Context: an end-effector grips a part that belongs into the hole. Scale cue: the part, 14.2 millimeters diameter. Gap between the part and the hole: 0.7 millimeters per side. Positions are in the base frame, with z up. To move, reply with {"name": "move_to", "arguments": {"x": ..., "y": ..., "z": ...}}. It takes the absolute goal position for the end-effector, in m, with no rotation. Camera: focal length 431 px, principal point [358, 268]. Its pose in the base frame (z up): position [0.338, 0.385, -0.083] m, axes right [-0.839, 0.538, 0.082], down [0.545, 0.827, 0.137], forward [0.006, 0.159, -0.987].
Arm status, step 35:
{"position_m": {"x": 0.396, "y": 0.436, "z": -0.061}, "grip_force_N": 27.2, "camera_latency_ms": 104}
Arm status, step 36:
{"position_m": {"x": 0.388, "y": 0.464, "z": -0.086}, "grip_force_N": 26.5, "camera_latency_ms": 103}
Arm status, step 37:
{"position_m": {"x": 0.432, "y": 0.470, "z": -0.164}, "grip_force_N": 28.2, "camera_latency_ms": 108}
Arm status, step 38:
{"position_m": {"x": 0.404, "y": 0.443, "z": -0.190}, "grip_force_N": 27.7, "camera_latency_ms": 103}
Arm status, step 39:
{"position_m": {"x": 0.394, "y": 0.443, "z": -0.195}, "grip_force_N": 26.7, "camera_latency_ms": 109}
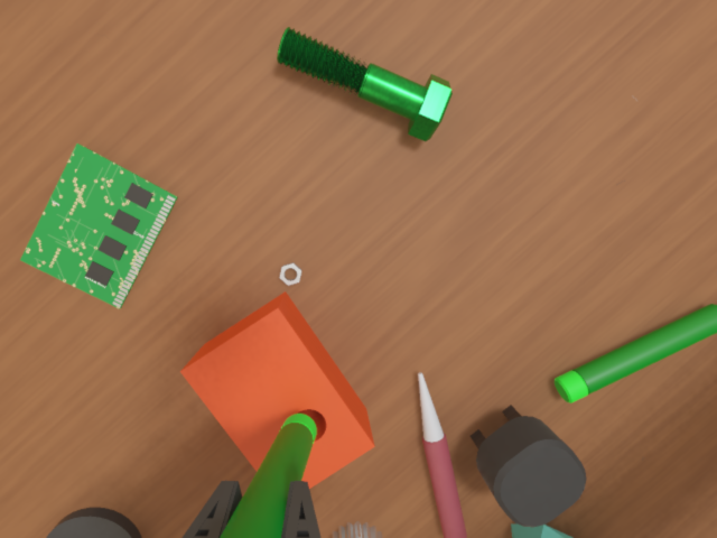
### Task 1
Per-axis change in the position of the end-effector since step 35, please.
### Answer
{"x": -0.002, "y": 0.007, "z": -0.134}
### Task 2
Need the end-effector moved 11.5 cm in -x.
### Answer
{"name": "move_to", "arguments": {"x": 0.279, "y": 0.443, "z": -0.195}}
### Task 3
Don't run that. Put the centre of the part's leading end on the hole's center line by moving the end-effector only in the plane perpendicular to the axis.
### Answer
{"name": "move_to", "arguments": {"x": 0.393, "y": 0.447, "z": -0.195}}
